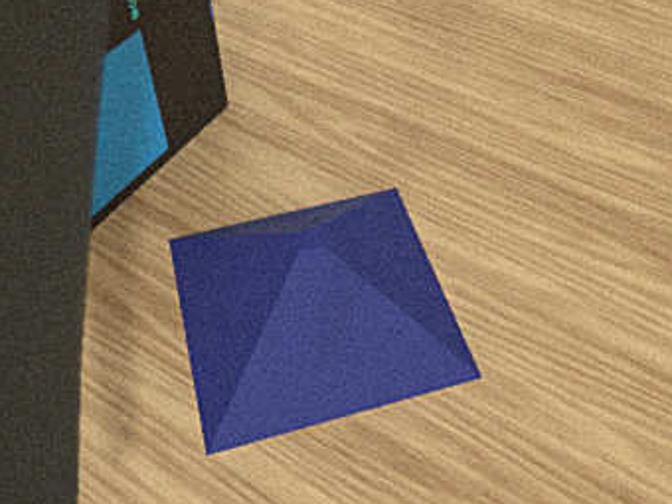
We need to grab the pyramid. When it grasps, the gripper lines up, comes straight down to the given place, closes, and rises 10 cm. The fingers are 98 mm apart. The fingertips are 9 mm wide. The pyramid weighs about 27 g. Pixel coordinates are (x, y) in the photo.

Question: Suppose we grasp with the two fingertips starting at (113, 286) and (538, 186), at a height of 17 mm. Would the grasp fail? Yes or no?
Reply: Yes
